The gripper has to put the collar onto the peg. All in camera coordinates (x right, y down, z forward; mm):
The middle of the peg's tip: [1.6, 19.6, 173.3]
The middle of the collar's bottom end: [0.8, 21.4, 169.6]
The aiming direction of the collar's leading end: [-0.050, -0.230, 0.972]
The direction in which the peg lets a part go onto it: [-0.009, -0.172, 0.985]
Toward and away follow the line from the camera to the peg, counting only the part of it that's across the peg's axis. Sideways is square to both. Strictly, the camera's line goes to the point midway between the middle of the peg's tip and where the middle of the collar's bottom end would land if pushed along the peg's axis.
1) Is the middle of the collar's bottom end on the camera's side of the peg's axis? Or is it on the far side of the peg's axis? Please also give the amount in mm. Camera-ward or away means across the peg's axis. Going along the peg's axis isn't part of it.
far side, 1 mm

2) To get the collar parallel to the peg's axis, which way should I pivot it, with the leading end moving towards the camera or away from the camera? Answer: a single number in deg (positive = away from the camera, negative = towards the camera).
4

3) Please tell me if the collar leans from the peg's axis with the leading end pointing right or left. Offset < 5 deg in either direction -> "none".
none

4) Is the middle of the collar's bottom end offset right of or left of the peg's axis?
left
